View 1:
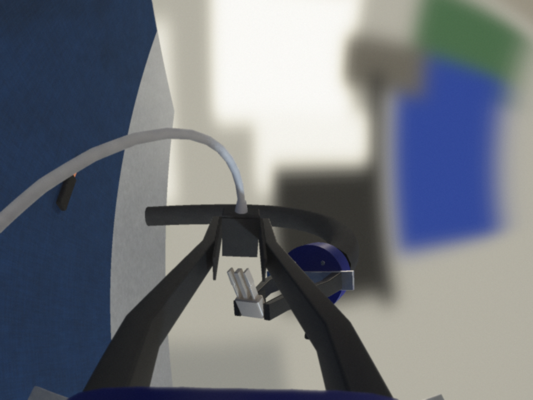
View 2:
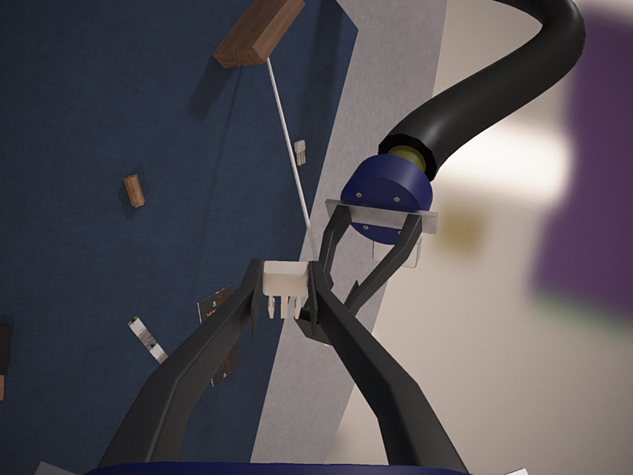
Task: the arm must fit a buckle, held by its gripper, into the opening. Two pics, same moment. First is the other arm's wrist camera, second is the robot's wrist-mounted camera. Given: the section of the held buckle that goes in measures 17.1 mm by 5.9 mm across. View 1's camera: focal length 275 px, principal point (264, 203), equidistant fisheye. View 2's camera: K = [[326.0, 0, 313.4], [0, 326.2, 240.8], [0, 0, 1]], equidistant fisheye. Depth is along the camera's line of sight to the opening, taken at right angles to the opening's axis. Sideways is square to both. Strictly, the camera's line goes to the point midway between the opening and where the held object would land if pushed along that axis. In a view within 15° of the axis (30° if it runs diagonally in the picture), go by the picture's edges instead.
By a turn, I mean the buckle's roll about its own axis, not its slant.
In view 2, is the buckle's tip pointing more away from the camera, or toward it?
away
